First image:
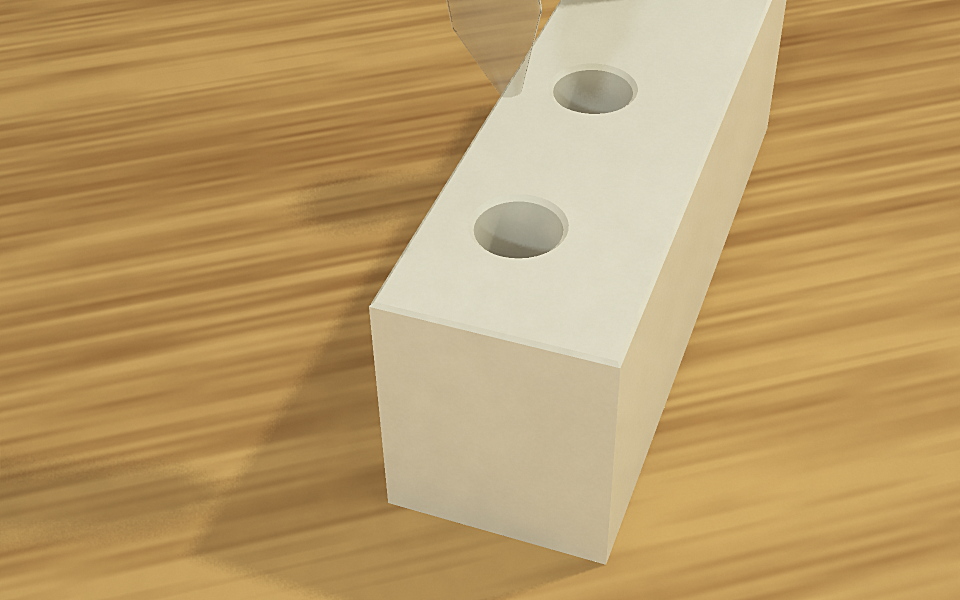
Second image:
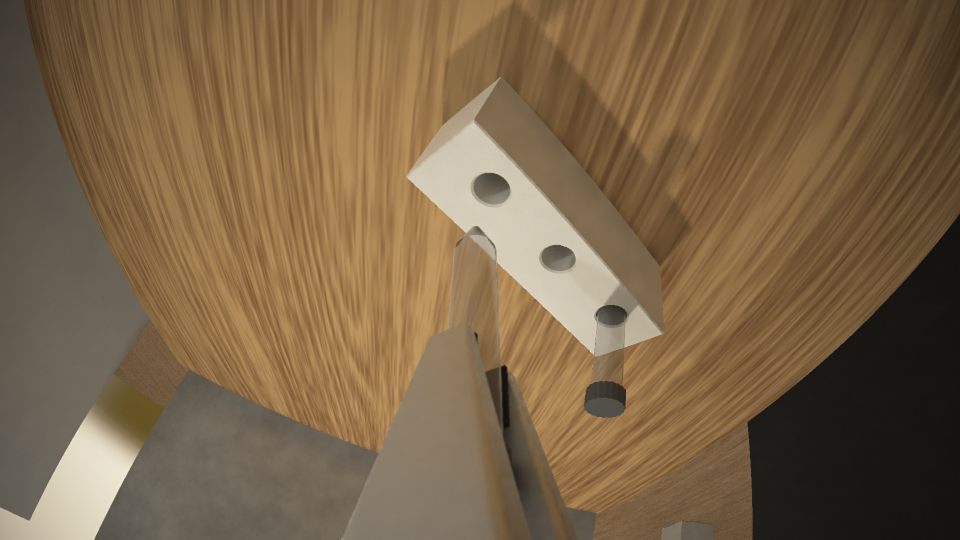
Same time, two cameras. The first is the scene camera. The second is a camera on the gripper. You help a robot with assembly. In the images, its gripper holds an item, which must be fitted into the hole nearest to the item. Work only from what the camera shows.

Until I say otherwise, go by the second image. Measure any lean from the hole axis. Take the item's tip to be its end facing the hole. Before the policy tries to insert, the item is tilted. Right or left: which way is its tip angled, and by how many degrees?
Left, 12 degrees

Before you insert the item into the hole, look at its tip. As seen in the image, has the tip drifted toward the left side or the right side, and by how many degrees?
The left side, 12 degrees

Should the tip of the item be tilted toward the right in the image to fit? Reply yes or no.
yes

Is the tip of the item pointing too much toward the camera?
No

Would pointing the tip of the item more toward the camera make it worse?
No

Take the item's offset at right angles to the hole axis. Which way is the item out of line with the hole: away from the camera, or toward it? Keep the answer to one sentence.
It is out of line toward the camera.

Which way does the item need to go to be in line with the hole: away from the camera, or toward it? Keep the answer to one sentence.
It needs to go away from the camera.

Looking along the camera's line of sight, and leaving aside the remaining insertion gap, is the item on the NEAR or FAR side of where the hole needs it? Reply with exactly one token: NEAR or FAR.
NEAR
